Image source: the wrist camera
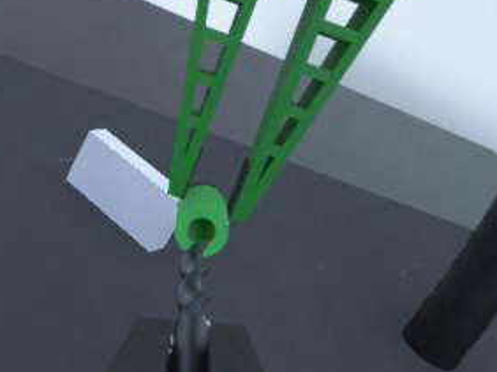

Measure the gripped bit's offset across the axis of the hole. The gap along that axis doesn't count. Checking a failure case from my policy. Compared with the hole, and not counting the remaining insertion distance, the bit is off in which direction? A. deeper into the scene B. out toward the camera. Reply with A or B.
B
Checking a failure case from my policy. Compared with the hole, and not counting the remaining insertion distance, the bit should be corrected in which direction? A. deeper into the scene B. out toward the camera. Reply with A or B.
A
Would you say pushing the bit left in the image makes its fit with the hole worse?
Yes
